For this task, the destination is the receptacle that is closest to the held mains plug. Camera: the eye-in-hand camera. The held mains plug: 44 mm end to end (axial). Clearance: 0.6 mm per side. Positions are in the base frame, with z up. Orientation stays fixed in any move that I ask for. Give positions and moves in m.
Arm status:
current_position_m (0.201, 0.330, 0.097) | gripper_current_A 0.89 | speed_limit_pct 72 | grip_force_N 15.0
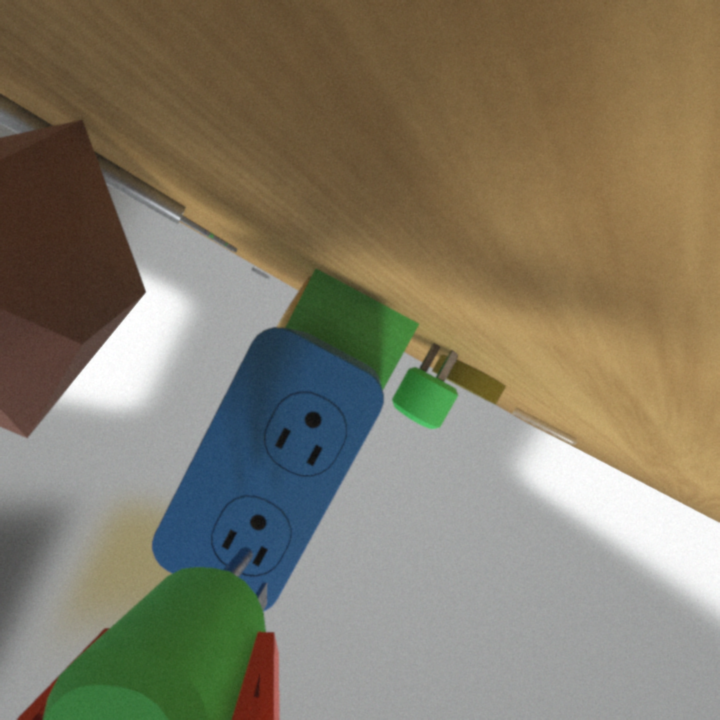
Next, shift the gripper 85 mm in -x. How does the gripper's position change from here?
(-0.085, 0.000, 0.000)
